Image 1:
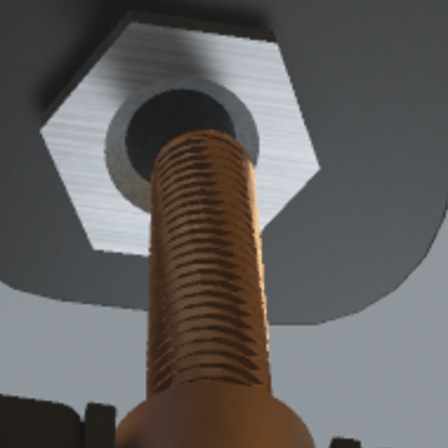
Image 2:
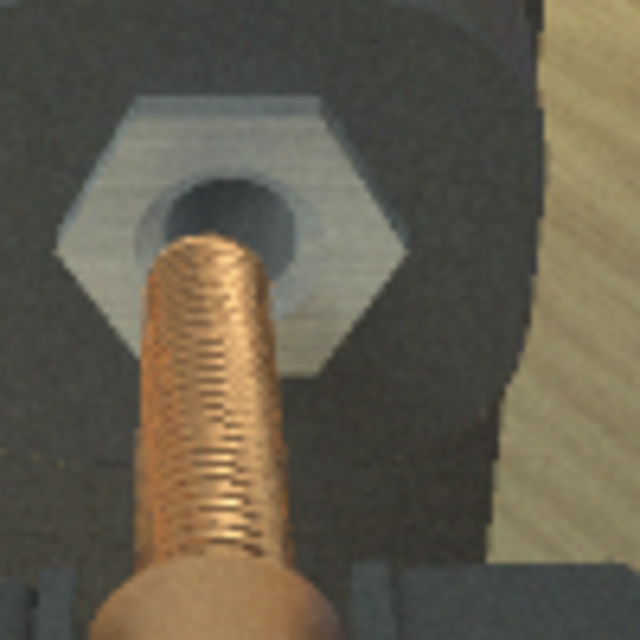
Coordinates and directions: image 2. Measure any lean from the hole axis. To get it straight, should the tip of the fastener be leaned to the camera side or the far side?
Lean it 5° to the camera side.
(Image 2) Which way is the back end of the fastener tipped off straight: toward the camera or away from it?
The back end is tipped toward the camera.
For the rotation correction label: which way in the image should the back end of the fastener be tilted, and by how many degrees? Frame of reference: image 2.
Left, 3°
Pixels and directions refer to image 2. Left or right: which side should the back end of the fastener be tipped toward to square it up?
Left
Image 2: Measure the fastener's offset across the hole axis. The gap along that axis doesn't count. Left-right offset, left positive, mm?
1.3 mm
